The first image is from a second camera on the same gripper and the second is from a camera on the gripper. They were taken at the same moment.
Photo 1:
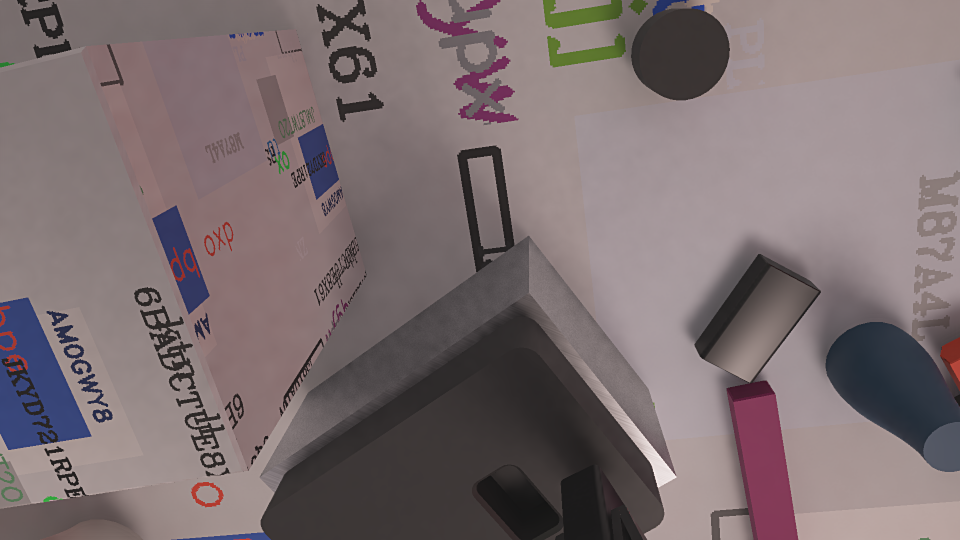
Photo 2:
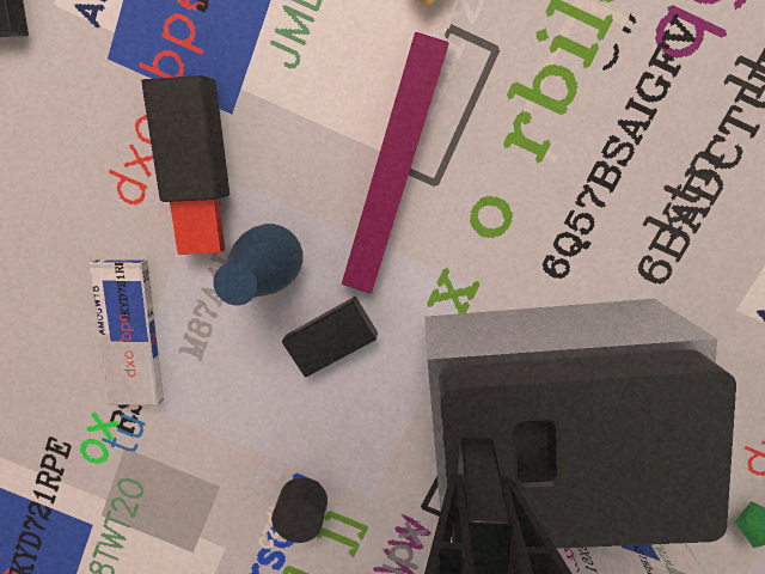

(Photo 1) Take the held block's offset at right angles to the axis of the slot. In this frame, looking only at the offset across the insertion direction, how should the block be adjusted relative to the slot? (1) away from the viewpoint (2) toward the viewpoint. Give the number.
1
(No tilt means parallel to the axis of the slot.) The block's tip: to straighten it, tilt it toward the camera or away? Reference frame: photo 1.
Toward, by 3°.
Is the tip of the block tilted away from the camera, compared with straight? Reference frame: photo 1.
Yes
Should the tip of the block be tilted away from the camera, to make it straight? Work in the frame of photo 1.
No
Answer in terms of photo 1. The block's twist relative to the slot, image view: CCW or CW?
CW
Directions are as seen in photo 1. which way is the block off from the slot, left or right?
right
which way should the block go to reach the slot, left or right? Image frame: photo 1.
left
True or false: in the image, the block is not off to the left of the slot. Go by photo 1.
True
